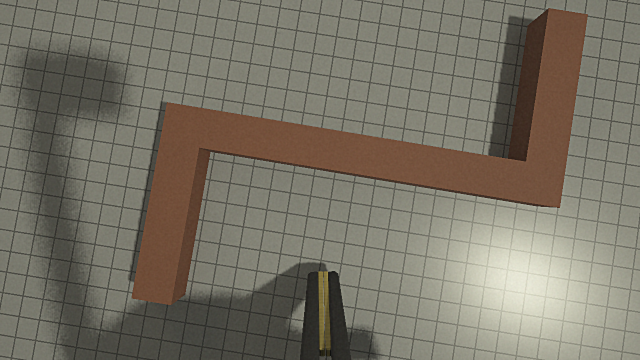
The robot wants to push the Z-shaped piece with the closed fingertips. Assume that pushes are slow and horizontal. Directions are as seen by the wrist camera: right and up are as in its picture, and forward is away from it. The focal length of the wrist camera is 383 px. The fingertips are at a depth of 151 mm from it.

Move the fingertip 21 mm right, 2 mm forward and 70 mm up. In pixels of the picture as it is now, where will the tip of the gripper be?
[374, 98]

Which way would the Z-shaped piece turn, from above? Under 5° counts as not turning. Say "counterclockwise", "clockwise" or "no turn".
no turn

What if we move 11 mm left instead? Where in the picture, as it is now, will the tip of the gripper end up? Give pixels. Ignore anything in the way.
[296, 274]
